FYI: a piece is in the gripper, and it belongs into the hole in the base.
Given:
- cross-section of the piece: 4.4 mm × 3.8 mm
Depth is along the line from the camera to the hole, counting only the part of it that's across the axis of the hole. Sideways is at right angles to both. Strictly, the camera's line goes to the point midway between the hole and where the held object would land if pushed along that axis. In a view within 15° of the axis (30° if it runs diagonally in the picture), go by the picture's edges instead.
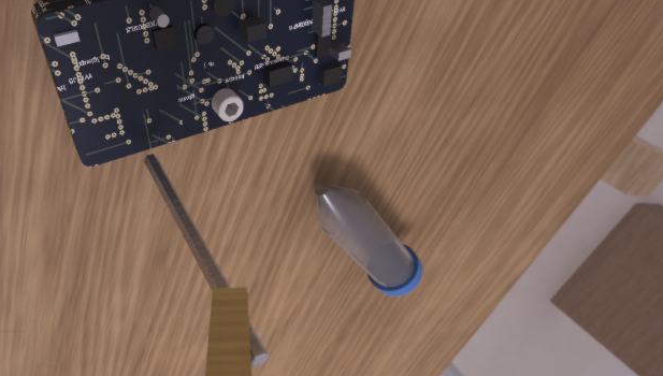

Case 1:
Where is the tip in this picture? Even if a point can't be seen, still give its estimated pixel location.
[150, 159]
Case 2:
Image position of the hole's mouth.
[231, 109]
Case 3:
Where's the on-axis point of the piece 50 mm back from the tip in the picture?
[207, 264]
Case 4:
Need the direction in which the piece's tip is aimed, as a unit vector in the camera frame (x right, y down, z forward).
[-0.39, -0.62, 0.68]
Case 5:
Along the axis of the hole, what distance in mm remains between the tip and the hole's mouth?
1.6 mm
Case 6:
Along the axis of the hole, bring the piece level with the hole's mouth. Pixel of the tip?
[148, 156]
